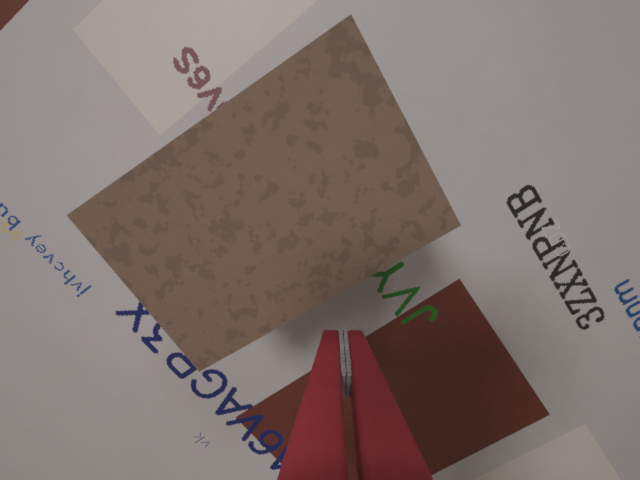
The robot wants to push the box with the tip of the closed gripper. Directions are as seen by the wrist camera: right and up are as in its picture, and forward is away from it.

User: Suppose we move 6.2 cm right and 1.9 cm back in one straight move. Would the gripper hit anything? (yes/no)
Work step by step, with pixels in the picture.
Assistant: Path of the gripper's tip: (342, 339) to (562, 358)
Height above the table: 3.3 cm to 5.0 cm
Nothing is in the way.
Answer: no
